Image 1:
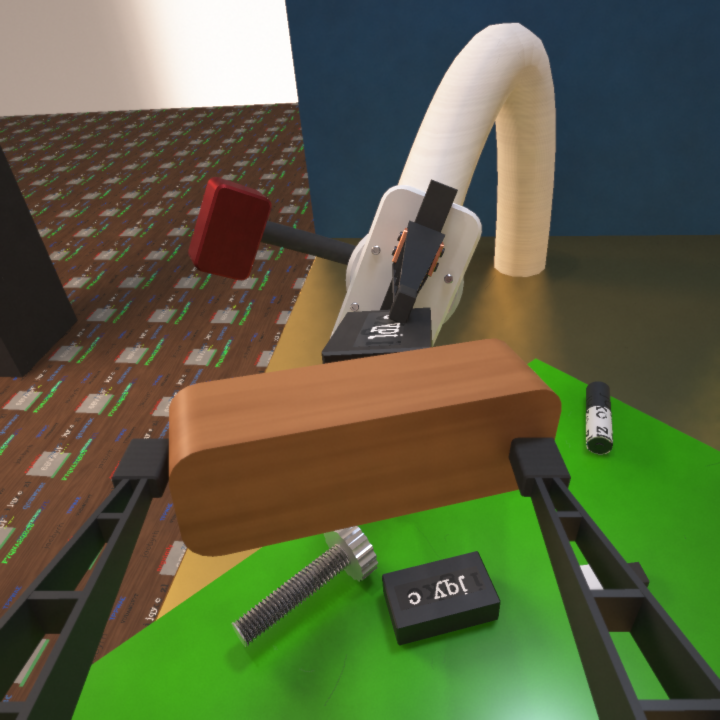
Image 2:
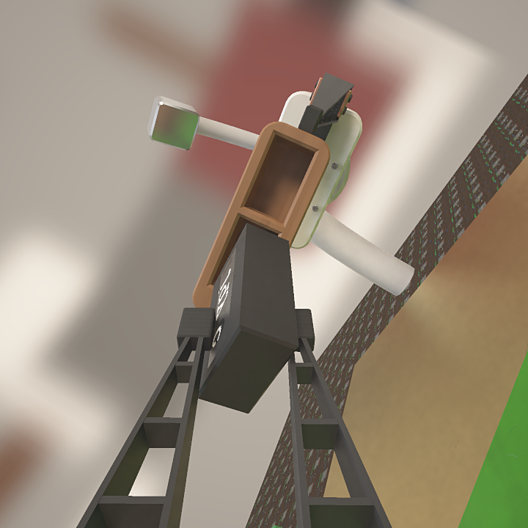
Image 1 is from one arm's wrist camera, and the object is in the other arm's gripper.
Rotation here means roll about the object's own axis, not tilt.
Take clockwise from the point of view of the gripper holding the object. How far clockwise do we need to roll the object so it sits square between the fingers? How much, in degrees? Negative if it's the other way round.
-25

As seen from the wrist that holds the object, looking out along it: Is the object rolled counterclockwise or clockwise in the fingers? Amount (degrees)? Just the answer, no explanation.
25° clockwise
